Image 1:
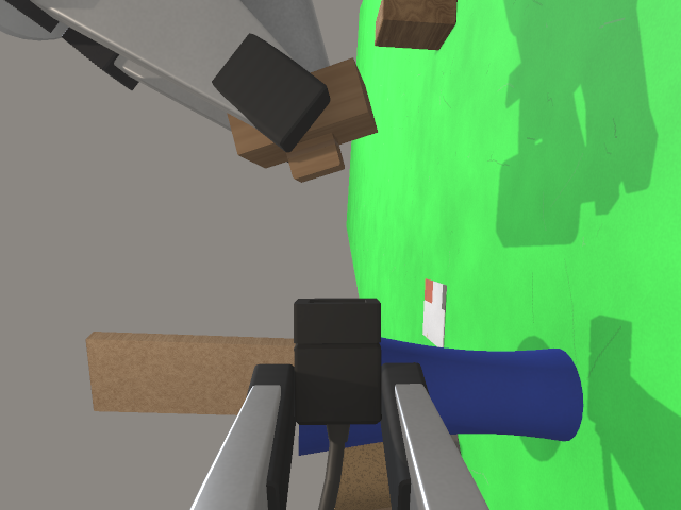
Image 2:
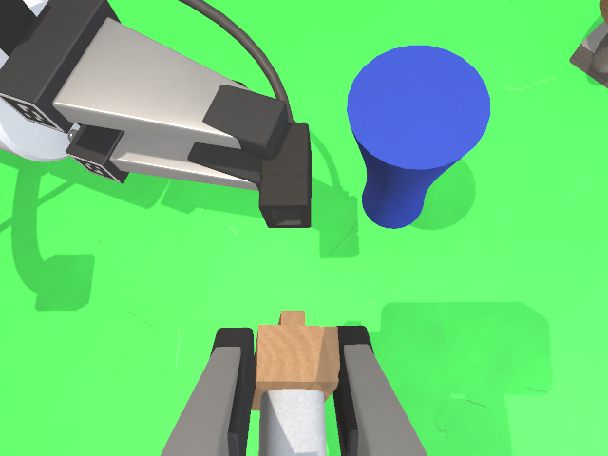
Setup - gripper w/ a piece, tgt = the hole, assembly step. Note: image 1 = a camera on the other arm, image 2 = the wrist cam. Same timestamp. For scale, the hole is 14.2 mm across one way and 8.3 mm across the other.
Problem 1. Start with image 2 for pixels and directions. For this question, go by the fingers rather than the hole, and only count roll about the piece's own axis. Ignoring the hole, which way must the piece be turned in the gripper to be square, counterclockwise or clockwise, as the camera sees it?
It must be turned counterclockwise in the gripper.
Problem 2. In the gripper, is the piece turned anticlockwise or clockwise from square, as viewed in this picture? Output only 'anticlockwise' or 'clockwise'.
clockwise
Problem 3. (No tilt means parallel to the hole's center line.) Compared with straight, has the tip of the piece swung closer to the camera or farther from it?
farther
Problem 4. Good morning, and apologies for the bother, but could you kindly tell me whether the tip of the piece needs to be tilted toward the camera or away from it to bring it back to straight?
Toward
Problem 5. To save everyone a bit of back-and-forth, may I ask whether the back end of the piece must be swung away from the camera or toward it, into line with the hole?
Away
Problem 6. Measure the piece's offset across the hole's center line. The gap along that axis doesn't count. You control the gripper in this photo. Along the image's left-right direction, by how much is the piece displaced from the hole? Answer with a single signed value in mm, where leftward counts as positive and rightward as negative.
-1.9 mm
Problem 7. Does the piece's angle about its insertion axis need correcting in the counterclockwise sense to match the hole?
Yes.
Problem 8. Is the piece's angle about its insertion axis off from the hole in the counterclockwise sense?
No.
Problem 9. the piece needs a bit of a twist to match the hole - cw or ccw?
ccw
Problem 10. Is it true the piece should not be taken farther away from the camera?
No
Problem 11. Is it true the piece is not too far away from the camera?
Yes
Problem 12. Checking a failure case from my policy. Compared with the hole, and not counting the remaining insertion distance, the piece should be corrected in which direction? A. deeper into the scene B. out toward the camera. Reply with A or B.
A
